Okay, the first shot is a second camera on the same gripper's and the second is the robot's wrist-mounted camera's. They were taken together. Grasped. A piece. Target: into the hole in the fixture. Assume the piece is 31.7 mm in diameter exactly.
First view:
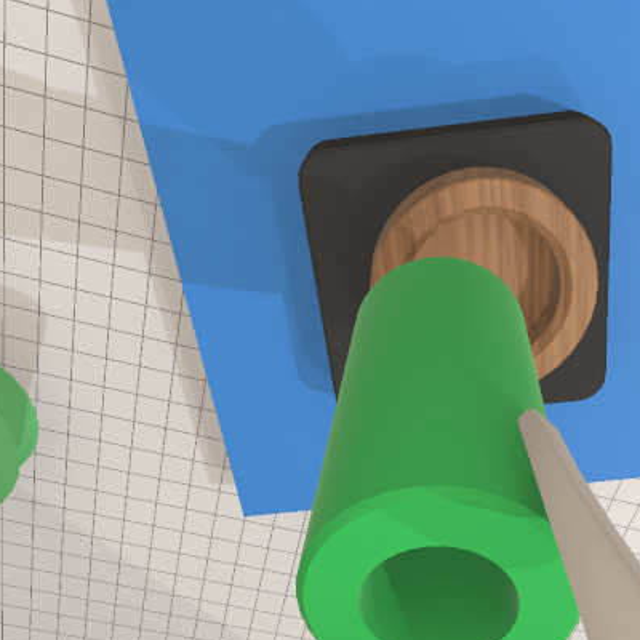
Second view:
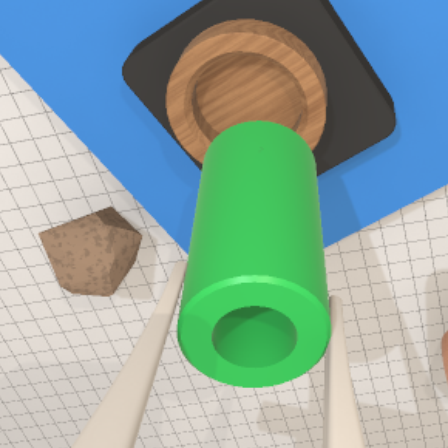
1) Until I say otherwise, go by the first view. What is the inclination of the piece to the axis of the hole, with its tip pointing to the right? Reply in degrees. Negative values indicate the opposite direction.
4
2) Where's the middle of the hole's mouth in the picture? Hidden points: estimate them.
(483, 296)
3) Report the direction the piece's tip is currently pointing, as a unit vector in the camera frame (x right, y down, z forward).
[0.05, -0.54, 0.84]
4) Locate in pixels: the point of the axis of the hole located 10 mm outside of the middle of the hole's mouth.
(489, 313)
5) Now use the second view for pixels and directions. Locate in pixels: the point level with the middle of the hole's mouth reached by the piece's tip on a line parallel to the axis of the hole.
(266, 137)
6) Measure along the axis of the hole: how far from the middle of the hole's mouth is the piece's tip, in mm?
20.6 mm
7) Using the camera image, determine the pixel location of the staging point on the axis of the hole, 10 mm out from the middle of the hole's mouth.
(242, 125)
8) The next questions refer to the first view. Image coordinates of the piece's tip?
(439, 338)
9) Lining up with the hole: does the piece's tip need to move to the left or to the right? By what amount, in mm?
right, 10.4 mm
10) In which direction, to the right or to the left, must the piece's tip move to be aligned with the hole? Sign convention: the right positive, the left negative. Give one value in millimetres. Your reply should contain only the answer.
10.4
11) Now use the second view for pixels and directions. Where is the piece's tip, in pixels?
(259, 171)
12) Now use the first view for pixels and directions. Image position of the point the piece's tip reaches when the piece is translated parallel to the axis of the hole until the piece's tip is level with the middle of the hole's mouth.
(433, 301)
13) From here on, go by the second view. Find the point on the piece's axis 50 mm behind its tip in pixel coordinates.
(256, 287)
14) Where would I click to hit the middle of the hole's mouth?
(246, 110)
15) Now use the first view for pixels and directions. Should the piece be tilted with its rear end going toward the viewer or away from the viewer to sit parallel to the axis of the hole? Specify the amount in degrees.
toward, 2°
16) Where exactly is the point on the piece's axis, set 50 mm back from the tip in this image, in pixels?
(438, 512)
